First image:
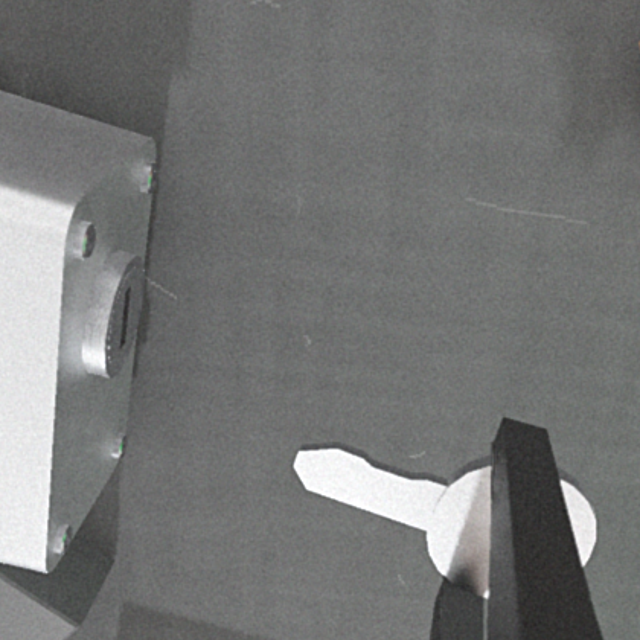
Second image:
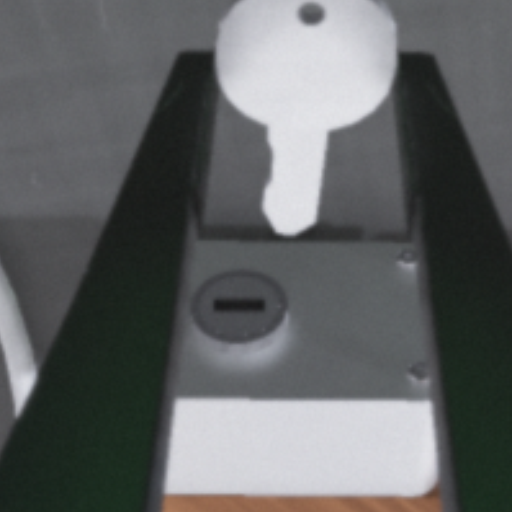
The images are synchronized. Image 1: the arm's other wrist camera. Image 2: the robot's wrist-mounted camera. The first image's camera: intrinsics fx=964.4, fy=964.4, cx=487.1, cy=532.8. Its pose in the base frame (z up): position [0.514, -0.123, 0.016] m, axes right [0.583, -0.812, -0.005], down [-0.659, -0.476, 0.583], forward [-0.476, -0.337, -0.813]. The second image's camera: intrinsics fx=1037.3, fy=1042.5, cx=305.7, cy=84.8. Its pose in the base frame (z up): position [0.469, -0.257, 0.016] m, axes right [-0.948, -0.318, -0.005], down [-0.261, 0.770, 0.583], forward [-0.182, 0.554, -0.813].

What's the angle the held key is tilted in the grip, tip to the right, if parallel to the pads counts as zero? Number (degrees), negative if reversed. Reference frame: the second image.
-5
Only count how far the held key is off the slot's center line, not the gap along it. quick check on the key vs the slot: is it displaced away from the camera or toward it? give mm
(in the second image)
toward the camera, 10.7 mm
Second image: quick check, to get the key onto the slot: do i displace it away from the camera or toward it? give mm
away from the camera, 10.7 mm
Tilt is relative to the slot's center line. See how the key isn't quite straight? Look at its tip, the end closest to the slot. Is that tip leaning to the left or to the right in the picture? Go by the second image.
Left
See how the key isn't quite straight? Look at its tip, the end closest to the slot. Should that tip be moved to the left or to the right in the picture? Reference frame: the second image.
Right
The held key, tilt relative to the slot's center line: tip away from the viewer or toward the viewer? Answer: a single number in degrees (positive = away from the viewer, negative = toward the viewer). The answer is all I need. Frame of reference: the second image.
1
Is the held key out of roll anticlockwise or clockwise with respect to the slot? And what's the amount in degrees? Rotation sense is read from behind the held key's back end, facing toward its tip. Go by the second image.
0 deg
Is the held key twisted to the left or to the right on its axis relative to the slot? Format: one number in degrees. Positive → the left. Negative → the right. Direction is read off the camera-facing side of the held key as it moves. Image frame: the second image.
0
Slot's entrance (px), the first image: [125, 317]
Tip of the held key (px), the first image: [297, 455]
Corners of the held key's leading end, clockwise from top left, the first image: [301, 444], [296, 458], [293, 466], [298, 452]
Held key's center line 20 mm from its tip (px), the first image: [422, 499]
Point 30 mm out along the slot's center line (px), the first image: [323, 373]
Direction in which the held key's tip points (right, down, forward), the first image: [-0.92, -0.32, -0.21]
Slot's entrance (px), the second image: [239, 305]
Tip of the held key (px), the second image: [285, 228]
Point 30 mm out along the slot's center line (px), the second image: [233, 184]
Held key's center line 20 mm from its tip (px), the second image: [296, 134]
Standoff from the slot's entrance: 29.4 mm
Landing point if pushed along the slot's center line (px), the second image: [286, 348]
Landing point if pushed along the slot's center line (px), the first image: [97, 402]
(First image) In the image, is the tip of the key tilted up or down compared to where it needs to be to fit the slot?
up
